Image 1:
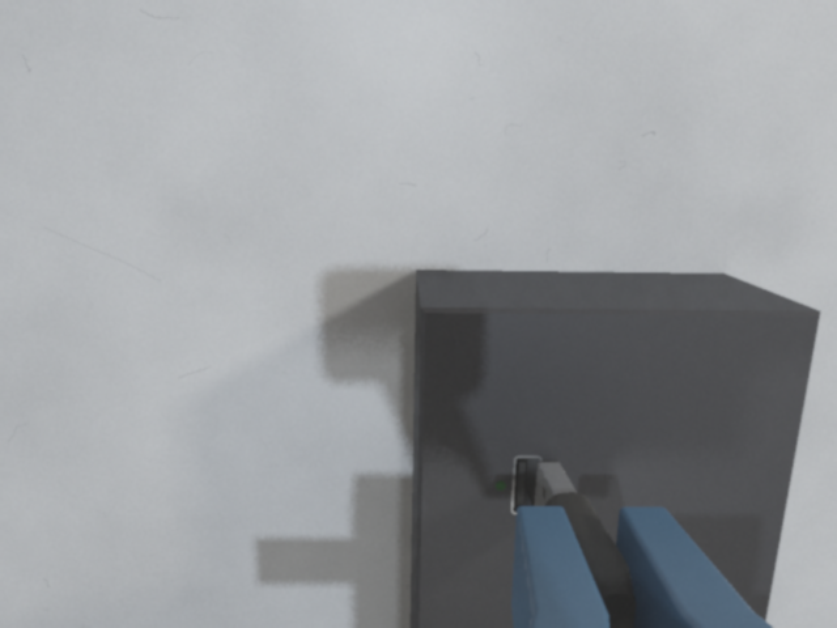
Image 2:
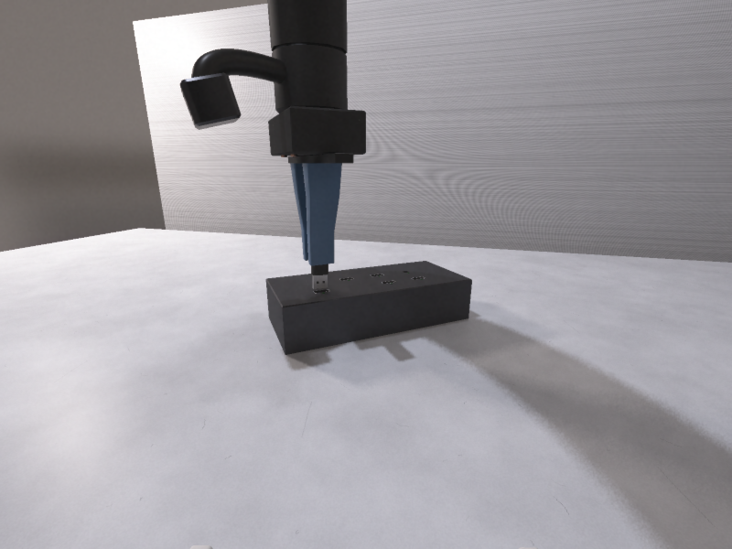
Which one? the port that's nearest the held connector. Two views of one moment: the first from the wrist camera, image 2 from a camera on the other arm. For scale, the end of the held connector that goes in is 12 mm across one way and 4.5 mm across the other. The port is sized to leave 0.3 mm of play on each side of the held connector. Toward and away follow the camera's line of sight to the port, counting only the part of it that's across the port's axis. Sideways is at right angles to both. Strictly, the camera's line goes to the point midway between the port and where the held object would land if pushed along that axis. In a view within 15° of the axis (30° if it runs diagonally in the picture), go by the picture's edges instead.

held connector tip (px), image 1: (546, 488)
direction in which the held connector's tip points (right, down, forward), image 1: [-0.10, -0.29, 0.95]
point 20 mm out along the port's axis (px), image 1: (547, 542)
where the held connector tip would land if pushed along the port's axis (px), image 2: (320, 289)
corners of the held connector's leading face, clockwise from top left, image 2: (312, 288), (326, 287), (327, 288), (313, 289)
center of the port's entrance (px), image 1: (526, 485)
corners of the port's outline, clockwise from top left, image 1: (515, 457), (540, 457), (536, 512), (512, 512)
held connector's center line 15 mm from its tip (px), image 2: (319, 270)
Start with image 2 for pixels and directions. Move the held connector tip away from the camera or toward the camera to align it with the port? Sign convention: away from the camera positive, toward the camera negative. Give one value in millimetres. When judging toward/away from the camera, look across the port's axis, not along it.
-3.5
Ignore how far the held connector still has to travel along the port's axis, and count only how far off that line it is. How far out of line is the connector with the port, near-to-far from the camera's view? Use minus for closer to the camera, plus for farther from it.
+3.5 mm
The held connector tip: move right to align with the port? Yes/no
yes
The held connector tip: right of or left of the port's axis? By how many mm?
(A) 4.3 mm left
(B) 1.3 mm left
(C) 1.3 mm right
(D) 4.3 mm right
B
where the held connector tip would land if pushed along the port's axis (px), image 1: (544, 484)
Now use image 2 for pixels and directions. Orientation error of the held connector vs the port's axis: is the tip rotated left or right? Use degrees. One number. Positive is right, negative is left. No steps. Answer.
-1.4
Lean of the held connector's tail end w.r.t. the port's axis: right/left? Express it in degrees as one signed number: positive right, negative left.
+1.4
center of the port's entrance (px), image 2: (321, 291)
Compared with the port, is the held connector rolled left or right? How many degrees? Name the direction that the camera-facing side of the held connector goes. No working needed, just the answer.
right, 0.2 deg
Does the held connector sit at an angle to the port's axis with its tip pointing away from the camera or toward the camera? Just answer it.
toward
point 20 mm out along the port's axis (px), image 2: (320, 268)
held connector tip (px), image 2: (320, 288)
